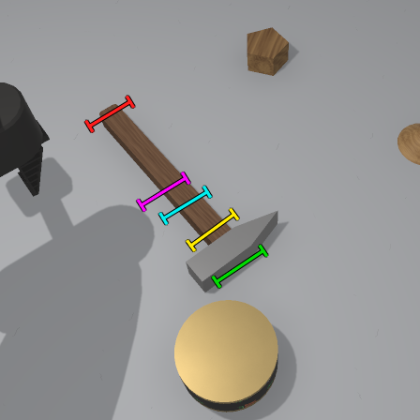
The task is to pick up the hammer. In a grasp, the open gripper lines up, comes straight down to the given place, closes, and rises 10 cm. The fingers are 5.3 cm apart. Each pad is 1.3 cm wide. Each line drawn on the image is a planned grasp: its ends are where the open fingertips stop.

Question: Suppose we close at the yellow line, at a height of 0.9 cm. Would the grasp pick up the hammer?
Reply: Yes.
